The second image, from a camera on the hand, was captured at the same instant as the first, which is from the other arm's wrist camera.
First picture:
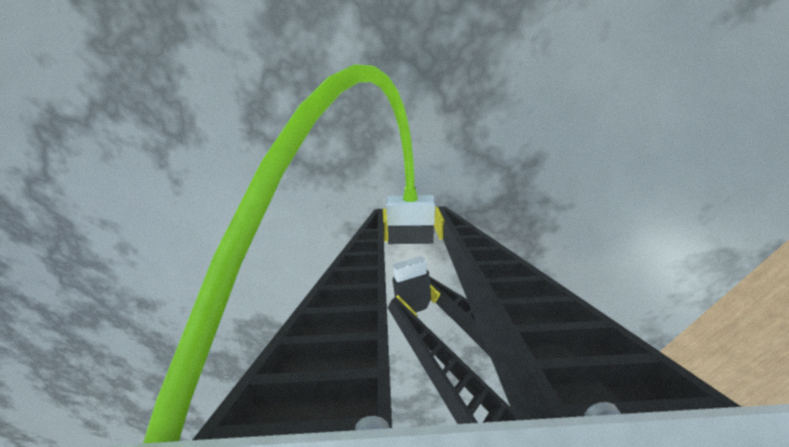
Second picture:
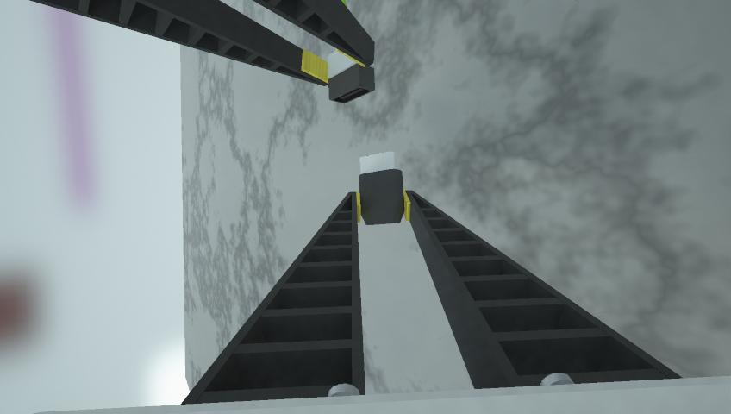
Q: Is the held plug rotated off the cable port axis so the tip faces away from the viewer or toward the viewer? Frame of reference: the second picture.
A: away
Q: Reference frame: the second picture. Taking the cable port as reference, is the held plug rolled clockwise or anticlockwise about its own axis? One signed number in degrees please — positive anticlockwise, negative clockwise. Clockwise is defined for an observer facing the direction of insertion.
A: -20
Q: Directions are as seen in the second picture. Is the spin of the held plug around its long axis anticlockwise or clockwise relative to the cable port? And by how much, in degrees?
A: 20° clockwise
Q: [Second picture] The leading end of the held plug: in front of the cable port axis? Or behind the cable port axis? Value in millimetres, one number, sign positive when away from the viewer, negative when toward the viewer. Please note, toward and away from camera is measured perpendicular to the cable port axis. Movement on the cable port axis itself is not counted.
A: 12.3
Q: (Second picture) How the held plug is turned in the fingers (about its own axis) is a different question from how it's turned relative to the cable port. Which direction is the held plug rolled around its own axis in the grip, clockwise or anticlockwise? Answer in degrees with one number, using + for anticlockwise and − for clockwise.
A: 29
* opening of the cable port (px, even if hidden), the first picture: (410,239)
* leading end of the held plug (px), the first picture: (409,262)
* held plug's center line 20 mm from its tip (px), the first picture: (412,287)
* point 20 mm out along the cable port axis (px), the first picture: (410,268)
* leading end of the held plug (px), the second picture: (378,155)
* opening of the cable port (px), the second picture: (351,95)
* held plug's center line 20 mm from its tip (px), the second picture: (380,191)
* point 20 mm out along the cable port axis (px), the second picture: (352,135)
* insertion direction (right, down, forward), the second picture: [-0.04, -1.00, 0.00]
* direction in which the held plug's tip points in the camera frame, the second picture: [-0.06, -0.99, 0.11]
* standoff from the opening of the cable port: 28.7 mm
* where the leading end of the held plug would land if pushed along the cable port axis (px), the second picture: (376,102)
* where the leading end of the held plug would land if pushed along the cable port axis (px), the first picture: (409,222)
